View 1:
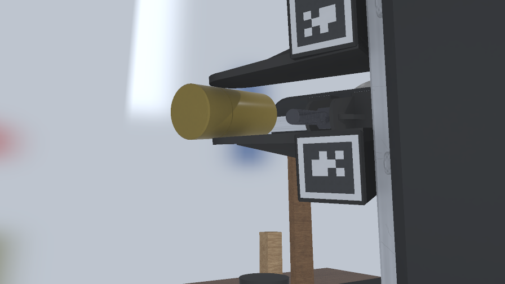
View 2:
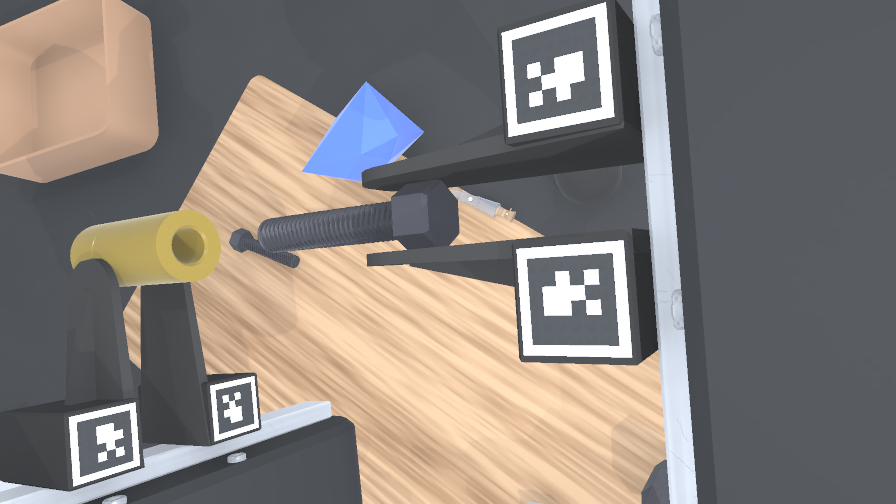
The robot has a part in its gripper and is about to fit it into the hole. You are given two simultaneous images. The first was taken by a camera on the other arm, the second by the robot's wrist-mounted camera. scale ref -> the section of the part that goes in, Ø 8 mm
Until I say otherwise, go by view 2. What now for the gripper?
It's lined up and straight, so push it straight in.
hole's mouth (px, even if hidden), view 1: (258, 115)
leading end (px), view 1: (292, 116)
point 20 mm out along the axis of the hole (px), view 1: (282, 116)
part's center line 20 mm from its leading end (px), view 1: (310, 117)
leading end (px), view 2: (270, 235)
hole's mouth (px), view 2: (190, 245)
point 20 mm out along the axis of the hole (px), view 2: (243, 239)
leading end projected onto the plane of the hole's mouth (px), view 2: (190, 245)
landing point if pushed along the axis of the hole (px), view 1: (258, 115)

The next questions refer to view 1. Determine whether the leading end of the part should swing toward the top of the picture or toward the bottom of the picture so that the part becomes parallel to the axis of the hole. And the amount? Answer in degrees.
0°
